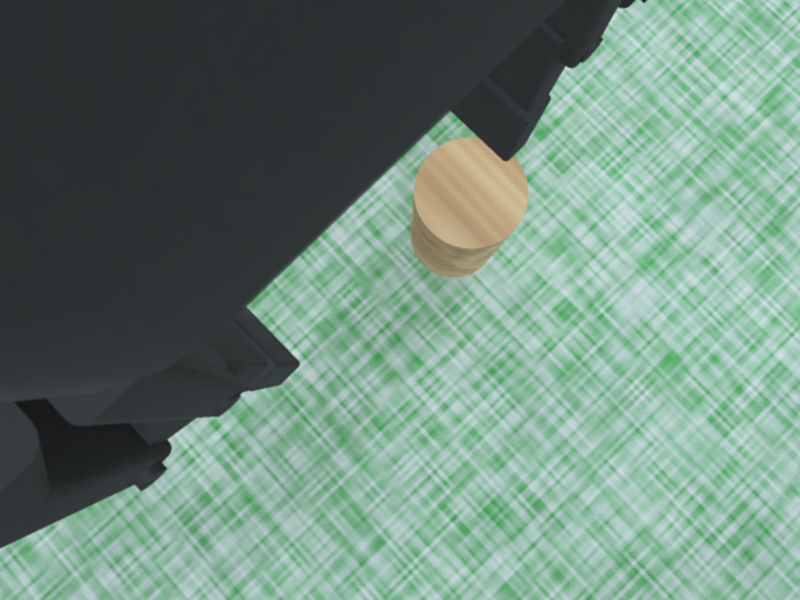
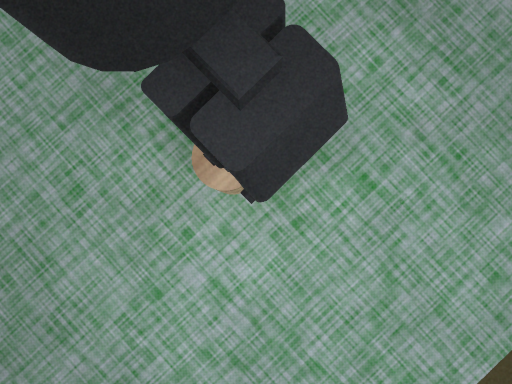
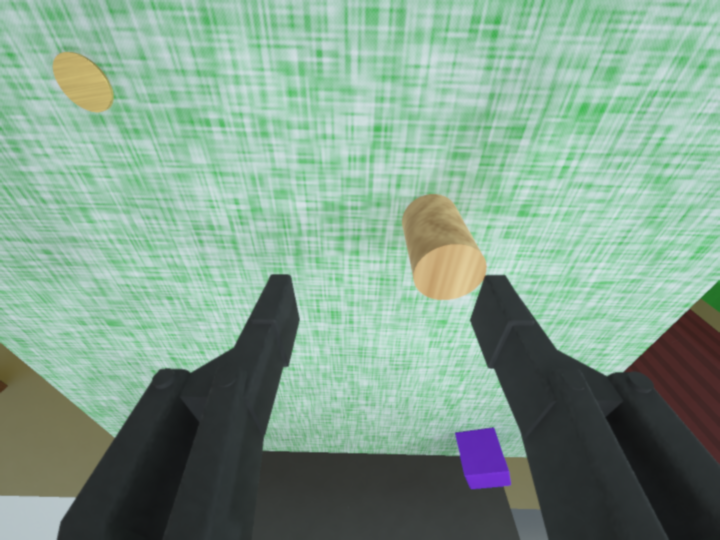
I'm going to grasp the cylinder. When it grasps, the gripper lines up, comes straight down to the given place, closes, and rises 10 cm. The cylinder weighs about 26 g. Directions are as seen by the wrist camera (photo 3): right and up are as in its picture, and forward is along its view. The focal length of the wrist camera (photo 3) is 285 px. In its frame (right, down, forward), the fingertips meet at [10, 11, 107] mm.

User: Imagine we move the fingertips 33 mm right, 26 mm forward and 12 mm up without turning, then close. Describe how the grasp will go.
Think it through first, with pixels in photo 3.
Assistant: Open fingertips: [380, 267] and [525, 267]
Their height above the table: 48 mm
Way in: clear.
The fingers overlap it by 4 mm from their tips.
Width at the pads: 31 mm
Once gripped, the pads press on it head-on.
Weight: about 26 g
Center of mass: [438, 243], 1 mm horizontally from the middle of where it's gripped
The pads can hold that.
Answer: It's held firmly, and lifts cleanly.
